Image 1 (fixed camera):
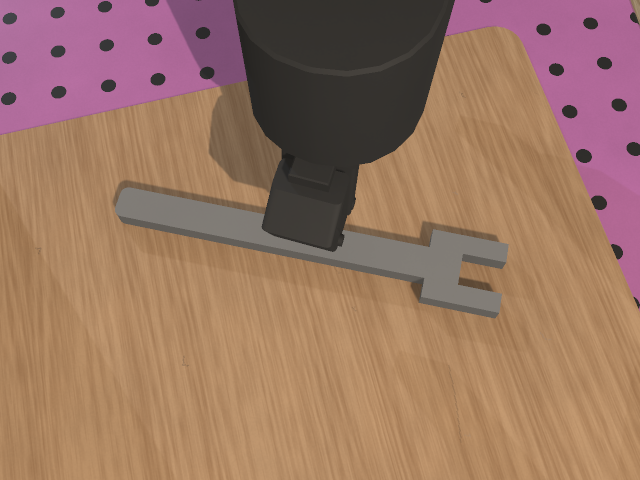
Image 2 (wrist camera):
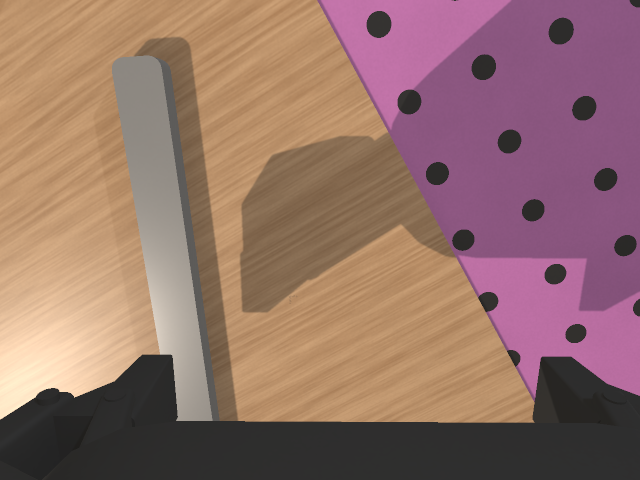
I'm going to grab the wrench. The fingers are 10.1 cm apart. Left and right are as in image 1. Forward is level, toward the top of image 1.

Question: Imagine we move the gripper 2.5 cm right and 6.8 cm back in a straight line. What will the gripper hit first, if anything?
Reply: Nothing
